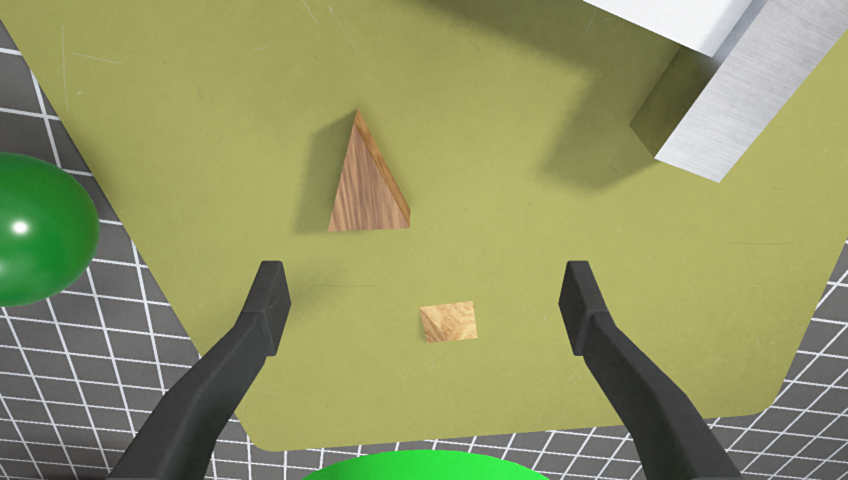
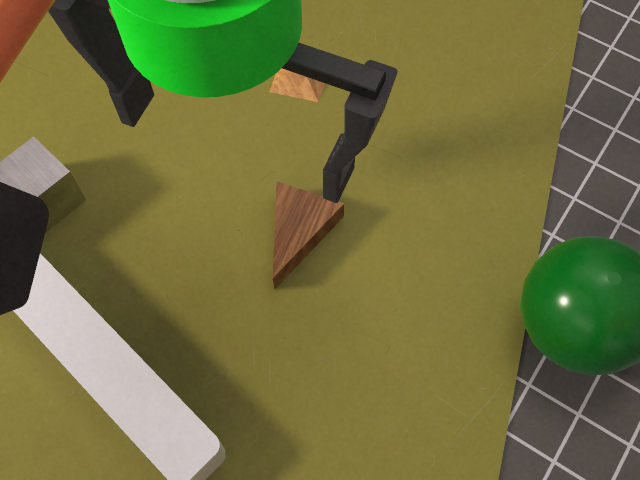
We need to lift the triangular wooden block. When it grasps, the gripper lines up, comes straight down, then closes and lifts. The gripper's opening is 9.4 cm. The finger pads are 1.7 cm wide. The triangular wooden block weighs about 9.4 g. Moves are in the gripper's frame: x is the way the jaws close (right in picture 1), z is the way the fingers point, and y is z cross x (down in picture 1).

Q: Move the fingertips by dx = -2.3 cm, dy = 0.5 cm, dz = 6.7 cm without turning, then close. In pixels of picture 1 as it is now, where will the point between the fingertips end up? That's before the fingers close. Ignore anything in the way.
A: [375, 192]

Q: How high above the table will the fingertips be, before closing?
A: 1.0 cm

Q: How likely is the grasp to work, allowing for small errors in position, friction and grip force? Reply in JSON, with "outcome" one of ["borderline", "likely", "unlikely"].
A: {"outcome": "likely"}

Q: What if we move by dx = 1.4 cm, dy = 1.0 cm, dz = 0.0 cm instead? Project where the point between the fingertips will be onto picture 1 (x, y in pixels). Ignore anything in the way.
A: [463, 305]

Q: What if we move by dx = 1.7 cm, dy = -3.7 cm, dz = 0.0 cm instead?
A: [479, 190]

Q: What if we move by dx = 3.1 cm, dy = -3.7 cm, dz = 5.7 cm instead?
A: [504, 112]

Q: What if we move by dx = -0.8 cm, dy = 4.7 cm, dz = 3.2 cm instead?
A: [408, 313]
